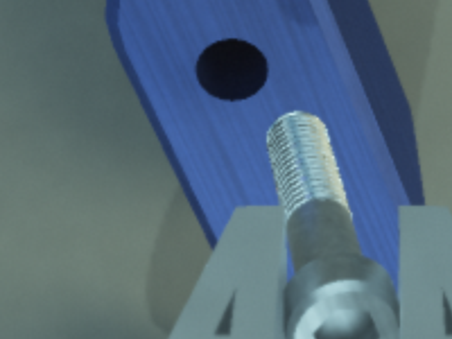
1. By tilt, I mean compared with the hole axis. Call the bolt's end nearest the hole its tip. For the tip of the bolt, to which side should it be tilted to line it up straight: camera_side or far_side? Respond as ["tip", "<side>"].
["tip", "camera_side"]
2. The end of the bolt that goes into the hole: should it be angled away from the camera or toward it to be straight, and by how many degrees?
Toward the camera, 3°
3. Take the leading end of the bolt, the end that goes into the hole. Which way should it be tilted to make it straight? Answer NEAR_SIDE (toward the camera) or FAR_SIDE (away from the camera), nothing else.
NEAR_SIDE
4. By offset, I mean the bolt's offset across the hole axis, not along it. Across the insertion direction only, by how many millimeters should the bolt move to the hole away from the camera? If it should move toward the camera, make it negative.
-2.7 mm
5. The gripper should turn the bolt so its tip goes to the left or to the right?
So the tip goes to the right.
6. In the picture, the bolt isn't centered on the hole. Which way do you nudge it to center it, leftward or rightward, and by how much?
Leftward, 6.3 mm
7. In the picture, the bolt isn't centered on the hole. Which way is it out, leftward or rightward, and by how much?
Rightward, 6.3 mm
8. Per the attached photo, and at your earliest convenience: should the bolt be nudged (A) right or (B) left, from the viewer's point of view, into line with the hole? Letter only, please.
B
